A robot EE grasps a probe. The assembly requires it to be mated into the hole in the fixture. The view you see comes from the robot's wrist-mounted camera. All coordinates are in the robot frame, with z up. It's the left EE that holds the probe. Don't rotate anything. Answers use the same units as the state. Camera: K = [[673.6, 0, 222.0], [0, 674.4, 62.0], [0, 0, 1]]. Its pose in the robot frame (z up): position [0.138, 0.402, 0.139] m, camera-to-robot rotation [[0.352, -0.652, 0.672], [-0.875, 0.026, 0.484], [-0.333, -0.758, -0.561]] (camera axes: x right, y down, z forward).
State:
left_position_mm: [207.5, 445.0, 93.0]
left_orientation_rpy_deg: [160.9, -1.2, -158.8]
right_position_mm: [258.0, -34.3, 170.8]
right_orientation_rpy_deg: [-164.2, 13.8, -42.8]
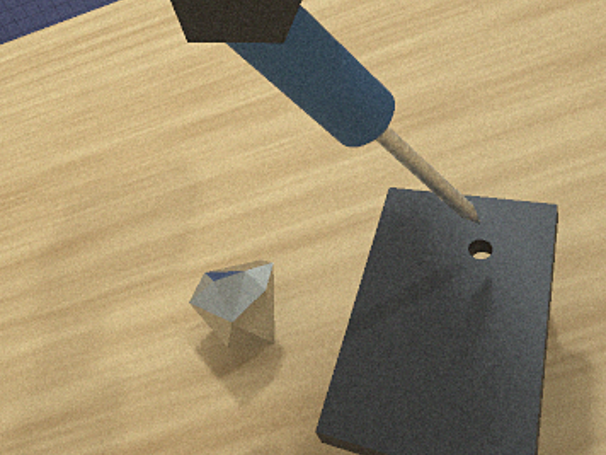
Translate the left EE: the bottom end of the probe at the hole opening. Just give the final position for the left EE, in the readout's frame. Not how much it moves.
[207.0, 445.6, 85.6]
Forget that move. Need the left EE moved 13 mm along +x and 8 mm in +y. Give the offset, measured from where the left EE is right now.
[13.0, 8.0, 0.0]
